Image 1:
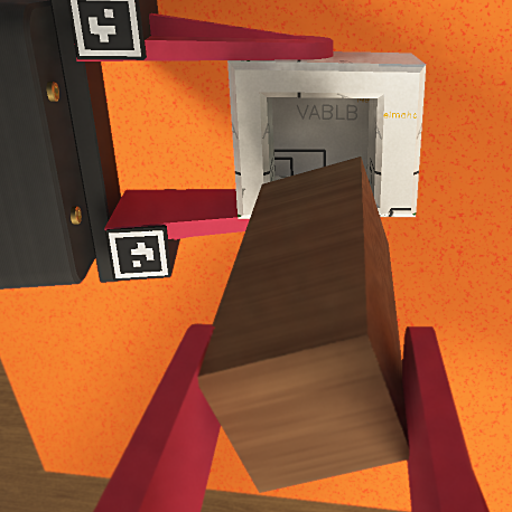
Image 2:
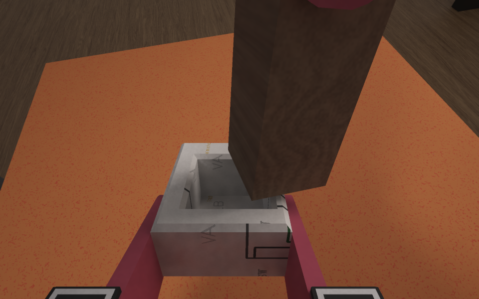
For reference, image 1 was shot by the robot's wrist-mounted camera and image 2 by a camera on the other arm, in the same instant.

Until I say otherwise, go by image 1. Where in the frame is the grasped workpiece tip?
(327, 214)
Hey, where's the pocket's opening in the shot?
(322, 152)
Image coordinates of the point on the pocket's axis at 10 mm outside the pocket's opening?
(323, 163)
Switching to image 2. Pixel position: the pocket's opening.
(229, 177)
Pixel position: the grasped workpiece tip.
(273, 166)
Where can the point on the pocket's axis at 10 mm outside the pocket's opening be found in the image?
(229, 157)
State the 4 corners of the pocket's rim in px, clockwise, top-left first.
(196, 155), (264, 155), (272, 205), (184, 205)
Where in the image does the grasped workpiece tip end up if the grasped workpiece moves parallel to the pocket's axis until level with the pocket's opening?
(272, 175)
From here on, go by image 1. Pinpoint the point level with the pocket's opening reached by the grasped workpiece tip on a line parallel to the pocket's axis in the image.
(326, 208)
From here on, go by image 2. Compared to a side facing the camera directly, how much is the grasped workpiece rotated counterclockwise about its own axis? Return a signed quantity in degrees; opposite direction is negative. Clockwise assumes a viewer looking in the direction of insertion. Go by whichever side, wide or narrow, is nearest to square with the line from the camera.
31
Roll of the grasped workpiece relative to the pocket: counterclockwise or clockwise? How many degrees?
18° counterclockwise
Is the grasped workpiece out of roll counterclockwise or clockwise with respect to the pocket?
counterclockwise
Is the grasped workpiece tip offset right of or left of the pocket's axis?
right
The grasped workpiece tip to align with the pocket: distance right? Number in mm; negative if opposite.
-18
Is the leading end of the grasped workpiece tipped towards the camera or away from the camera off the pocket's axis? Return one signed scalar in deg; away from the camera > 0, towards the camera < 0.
4
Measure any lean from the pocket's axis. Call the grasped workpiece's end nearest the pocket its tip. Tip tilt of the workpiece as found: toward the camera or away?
As found, the tip is tilted 4° away from the camera.
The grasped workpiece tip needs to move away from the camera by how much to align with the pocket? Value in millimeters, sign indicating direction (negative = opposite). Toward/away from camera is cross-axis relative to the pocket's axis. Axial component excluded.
-2
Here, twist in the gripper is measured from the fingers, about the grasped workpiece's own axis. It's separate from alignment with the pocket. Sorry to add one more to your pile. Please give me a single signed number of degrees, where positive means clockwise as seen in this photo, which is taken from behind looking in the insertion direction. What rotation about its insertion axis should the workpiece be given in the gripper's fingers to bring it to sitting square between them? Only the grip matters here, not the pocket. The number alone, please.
18
